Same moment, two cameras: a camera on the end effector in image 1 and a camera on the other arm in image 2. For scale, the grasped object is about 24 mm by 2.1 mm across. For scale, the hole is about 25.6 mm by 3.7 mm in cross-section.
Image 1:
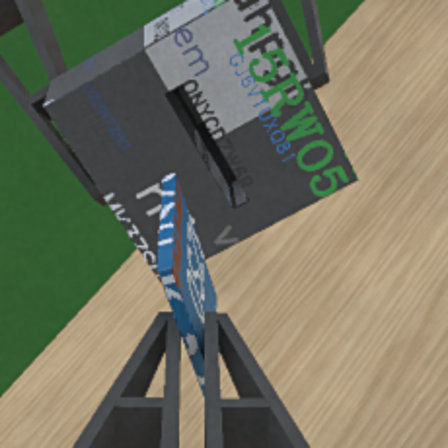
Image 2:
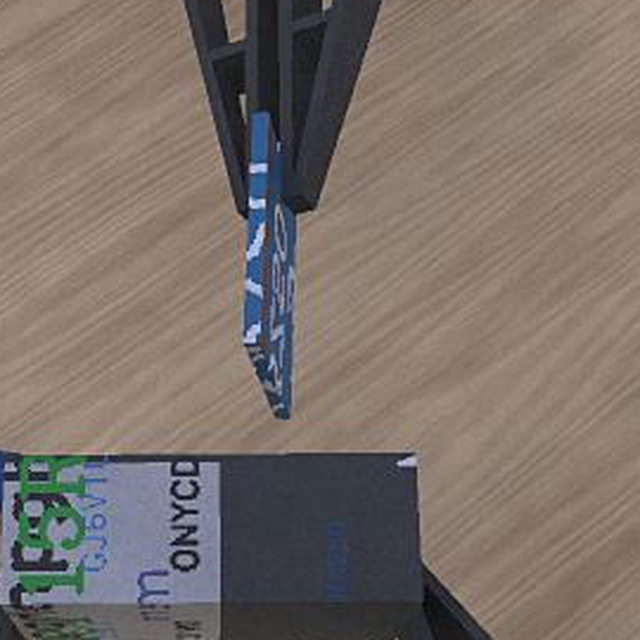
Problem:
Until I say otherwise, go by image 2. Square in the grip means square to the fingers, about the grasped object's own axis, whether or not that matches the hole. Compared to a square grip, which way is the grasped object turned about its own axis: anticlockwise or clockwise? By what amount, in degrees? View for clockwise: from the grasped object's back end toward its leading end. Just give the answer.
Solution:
Anticlockwise, 17°

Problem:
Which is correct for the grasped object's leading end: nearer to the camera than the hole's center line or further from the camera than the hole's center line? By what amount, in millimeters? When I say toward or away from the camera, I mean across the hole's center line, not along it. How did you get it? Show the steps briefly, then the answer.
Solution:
Image 2: leading end at (268, 384), hole at (211, 514)
Image 1: leading end at (191, 237), hole at (208, 149)
Let g be the gap along the axis, d the offset away from image 2's camera, and s the offset to the right in image 2
s ≈ 7.4 mm
In image 2 it looks 16.8 mm out along the axis: 0.95 g - 0.3 d + 0.01 s = 16.8
In image 1 it looks 14.0 mm out along the axis: 0.35 g + 0.89 d + 0.31 s = 14.0
Solving: g = 19.4 mm, d = 5.5 mm
Answer: Further, 5.5 mm

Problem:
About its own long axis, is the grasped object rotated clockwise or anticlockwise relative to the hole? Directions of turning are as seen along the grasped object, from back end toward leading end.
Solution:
Clockwise
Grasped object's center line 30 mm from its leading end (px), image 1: (190, 332)
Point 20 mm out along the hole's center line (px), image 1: (214, 191)
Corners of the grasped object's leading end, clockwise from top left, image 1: (163, 176), (175, 172), (217, 295), (205, 298)
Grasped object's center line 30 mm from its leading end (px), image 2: (275, 180)
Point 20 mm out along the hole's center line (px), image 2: (210, 362)
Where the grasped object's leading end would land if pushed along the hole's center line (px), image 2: (271, 527)
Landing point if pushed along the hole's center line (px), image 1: (187, 193)

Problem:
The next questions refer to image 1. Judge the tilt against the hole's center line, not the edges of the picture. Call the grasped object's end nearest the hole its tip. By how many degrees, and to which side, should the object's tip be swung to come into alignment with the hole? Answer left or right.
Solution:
3 degrees, left
